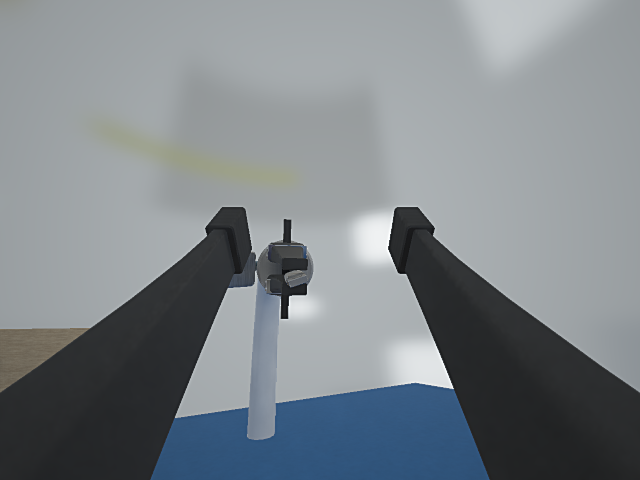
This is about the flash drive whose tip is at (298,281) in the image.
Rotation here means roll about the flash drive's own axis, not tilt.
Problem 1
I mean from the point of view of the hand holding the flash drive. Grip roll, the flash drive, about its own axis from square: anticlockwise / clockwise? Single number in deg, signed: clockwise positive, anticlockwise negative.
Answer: 19

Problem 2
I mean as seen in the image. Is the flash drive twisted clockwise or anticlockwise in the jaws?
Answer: anticlockwise

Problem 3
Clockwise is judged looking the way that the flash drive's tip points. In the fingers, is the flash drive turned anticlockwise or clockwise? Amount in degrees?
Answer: 19° clockwise

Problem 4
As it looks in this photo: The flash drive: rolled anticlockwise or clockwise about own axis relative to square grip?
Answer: anticlockwise
